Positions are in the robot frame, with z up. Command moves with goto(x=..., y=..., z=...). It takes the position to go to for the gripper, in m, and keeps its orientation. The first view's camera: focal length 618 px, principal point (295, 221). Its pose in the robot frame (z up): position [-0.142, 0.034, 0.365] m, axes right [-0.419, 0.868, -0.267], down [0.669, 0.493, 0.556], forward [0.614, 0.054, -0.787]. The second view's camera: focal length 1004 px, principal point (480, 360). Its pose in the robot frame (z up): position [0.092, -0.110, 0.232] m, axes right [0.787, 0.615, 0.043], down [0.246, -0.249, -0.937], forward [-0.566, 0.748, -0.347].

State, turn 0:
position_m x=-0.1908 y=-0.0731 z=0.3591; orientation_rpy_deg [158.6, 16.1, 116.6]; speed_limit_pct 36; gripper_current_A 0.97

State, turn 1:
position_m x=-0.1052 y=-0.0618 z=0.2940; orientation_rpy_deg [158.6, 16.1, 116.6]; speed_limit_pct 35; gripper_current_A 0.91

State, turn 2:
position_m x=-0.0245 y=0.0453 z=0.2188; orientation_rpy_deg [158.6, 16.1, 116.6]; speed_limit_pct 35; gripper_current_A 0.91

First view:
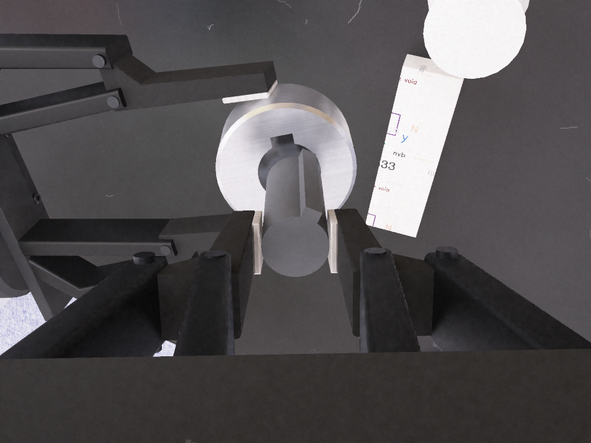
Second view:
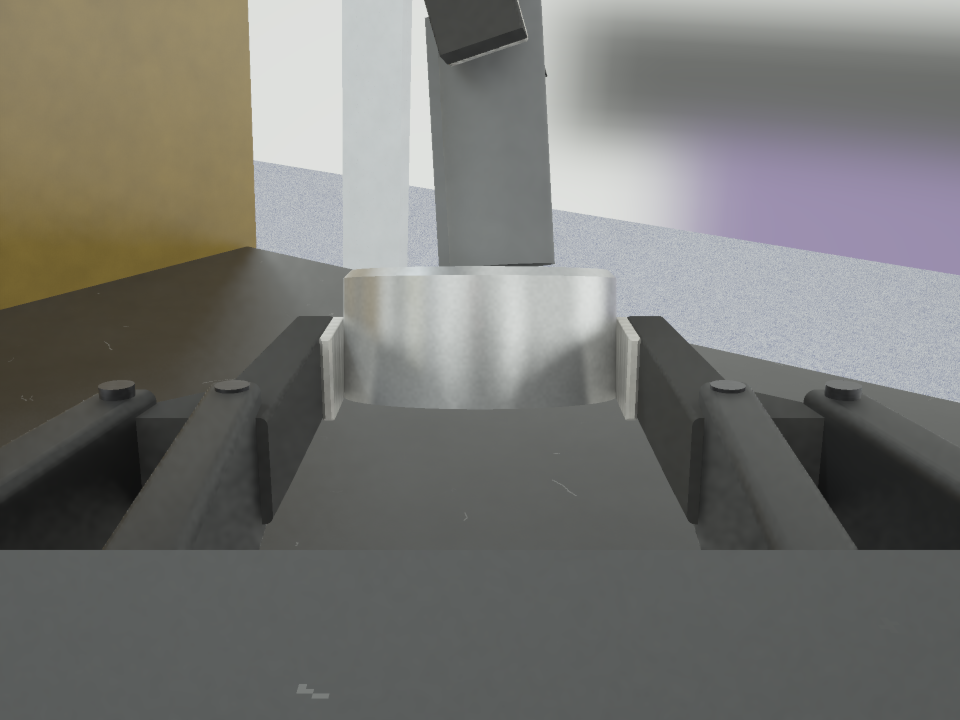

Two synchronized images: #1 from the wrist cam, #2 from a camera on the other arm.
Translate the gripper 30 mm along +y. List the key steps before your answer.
Now at x=-0.0245 y=0.0453 z=0.2188
Move by x=0.0000 y=0.0300 z=0.0000
x: -0.0245 + 0.0000 = -0.0245
y: 0.0453 + 0.0300 = 0.0753
z: 0.2188 + 0.0000 = 0.2188
Answer: goto(x=-0.0245, y=0.0753, z=0.2188)
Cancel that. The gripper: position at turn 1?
x=-0.1052 y=-0.0618 z=0.2940
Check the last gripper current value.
0.91 A
